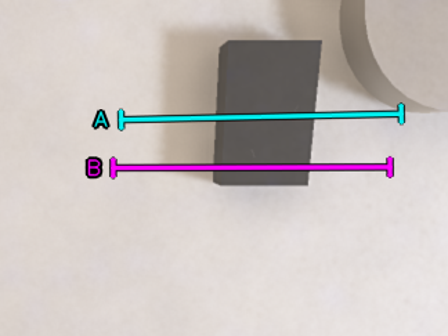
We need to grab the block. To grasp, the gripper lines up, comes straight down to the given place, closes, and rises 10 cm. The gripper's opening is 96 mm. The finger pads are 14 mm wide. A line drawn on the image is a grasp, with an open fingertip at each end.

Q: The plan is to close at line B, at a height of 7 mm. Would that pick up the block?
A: Yes
